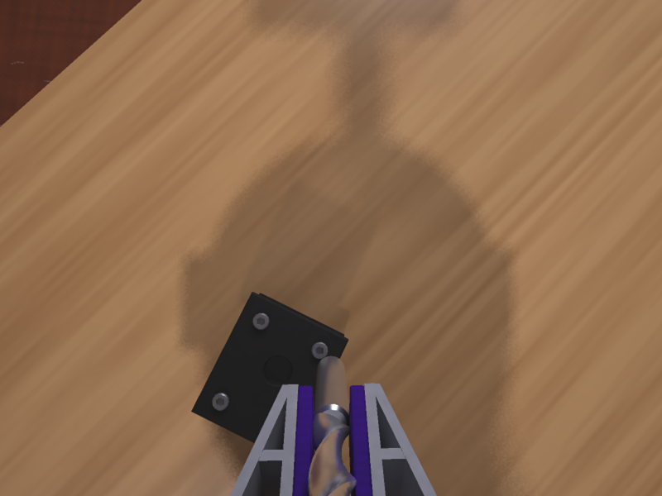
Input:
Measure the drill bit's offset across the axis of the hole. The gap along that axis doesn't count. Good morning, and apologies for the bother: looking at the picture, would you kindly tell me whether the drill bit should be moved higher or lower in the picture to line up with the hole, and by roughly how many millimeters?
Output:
Lower, by 1.2 mm
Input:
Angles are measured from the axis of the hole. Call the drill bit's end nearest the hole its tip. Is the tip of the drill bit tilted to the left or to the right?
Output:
The tip is tilted to the right.
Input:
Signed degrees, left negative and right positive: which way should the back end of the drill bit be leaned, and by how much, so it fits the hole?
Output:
+1.6°
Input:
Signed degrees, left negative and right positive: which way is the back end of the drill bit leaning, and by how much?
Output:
-1.6°
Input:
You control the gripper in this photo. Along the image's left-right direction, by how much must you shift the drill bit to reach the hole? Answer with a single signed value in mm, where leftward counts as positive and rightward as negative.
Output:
+13.1 mm
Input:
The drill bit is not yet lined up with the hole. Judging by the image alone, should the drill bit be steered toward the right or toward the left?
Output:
Toward the left
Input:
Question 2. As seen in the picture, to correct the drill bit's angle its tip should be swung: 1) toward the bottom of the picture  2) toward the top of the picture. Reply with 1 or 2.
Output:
1
